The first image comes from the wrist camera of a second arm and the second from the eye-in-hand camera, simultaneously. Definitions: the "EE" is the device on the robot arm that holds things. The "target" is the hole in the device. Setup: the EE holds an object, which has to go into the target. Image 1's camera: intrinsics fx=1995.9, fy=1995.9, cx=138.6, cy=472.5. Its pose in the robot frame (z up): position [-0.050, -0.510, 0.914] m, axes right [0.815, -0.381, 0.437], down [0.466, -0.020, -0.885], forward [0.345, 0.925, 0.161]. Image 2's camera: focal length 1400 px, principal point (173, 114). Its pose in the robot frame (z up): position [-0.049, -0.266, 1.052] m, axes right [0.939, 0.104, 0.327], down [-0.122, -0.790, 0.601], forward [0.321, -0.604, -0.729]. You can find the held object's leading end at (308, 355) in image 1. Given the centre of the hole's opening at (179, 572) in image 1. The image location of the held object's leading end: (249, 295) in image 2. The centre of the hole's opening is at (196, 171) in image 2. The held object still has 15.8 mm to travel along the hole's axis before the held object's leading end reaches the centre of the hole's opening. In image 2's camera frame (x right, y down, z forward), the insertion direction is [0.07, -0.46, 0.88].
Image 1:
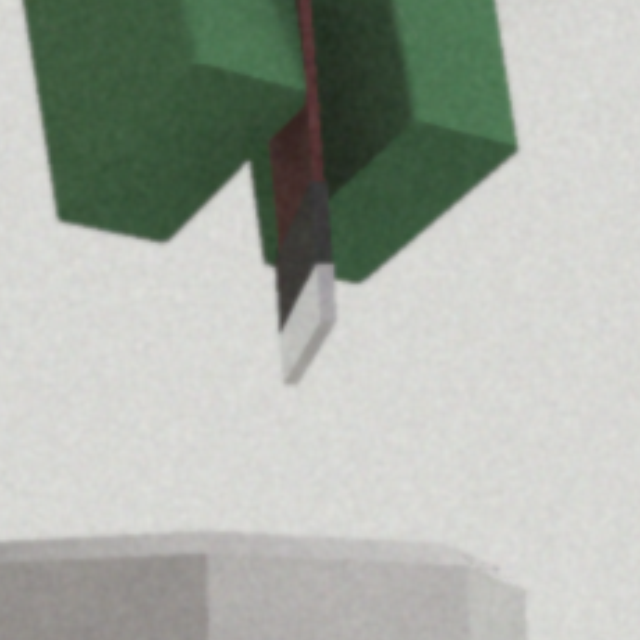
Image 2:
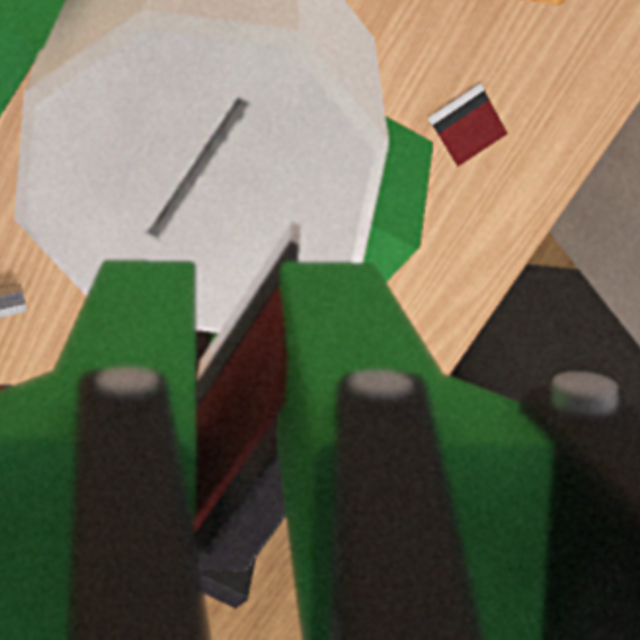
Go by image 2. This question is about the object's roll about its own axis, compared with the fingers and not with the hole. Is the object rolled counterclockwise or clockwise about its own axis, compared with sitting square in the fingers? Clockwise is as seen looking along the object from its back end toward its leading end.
Clockwise
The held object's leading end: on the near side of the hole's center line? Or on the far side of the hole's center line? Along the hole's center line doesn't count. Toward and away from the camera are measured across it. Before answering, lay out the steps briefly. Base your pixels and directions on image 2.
Image 2: leading end at (249, 295), hole at (196, 171)
Image 1: leading end at (308, 355), hole at (179, 572)
Let g be the gap along the axis, d the offset away from image 2's camera, and s the offset to the right in image 2
s ≈ 7.3 mm
In image 2 it looks 13.4 mm out along the axis: 0.5 g + 0.87 d - 0.04 s = 13.4
In image 1 it looks 16.0 mm out along the axis: 0.99 g + 0.09 d - 0.05 s = 16.0
Solving: g = 15.9 mm, d = 6.6 mm
Final answer: Far side
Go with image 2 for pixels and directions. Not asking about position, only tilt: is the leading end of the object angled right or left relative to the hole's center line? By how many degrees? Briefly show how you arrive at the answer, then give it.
Leading end at (249, 295)
30 mm back along its center line: (226, 469)
If it were straight, that would be at (241, 477)
The difference has a component of 16.0 px left
At about 10.57 px/mm, that's 16.0 / 10.57 = 1.5 mm
Its back end leans asin(1.5 / 30) = 3° that way, so its leading end points right
Final answer: 3° right
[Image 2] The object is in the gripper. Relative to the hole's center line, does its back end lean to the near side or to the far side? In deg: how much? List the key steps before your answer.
Leading end at (249, 295)
30 mm back along its center line: (226, 469)
If it were straight, that would be at (241, 477)
The difference has a component of 6.3 px to the near side
At about 8.08 px/mm, that's 6.3 / 8.08 = 0.8 mm
Its back end leans asin(0.8 / 30) = 2° that way, so its leading end points to the far side
Final answer: 2° to the near side
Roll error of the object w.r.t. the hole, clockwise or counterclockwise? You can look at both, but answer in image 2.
Counterclockwise
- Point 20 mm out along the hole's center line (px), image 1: (178, 309)
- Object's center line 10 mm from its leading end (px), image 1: (298, 225)
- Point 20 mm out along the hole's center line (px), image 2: (185, 261)
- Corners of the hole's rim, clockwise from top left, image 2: (237, 97), (249, 104), (157, 239), (146, 234)
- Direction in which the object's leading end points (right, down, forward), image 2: [0.12, -0.43, 0.89]
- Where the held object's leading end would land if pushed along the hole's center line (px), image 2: (252, 222)
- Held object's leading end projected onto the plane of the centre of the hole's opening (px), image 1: (310, 568)
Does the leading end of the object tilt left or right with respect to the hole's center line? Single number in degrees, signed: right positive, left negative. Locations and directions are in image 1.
3
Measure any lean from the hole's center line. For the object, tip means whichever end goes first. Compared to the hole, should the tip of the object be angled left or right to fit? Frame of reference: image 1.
Left.
